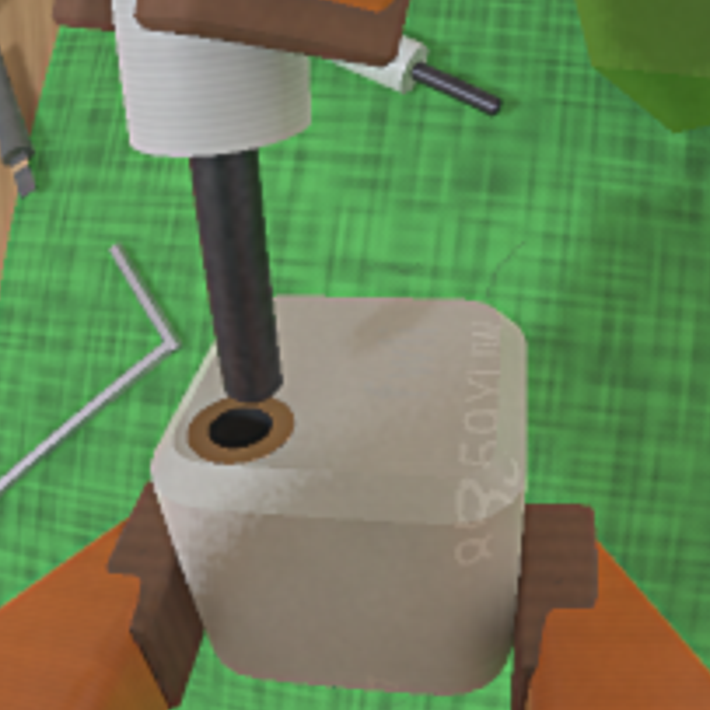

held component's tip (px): (254, 391)
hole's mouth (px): (240, 427)
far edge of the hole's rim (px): (236, 408)
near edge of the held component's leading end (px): (256, 403)
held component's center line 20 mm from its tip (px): (217, 92)
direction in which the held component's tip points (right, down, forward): [0.00, 0.81, 0.59]
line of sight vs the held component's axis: 55°
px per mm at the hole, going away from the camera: 8.9

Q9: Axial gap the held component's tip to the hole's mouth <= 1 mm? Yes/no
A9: no
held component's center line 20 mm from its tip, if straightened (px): (206, 94)
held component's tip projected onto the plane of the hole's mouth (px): (260, 424)
